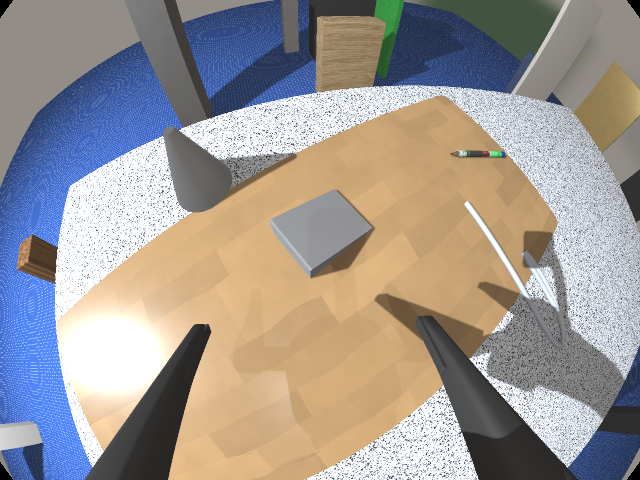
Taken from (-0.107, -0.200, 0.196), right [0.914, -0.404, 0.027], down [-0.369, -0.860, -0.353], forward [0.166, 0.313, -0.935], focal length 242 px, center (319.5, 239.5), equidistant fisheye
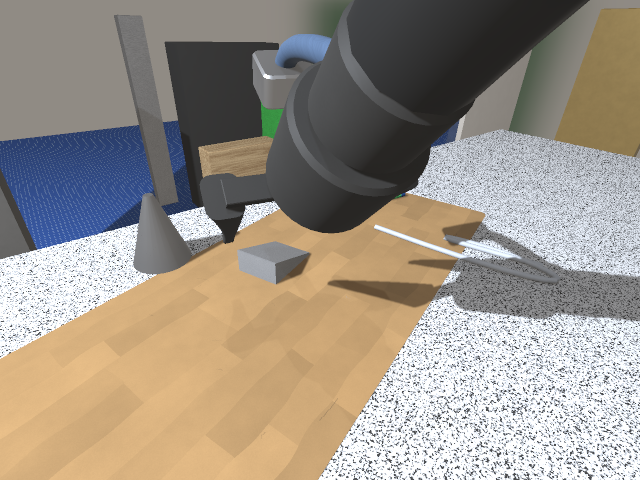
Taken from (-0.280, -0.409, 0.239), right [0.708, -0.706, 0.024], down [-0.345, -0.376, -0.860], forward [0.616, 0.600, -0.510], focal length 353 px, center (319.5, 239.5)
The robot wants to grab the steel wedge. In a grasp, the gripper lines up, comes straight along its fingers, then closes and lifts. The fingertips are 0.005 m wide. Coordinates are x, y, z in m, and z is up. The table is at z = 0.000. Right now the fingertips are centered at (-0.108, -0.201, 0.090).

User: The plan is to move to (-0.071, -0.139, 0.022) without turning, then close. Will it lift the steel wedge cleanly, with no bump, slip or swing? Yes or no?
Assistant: No
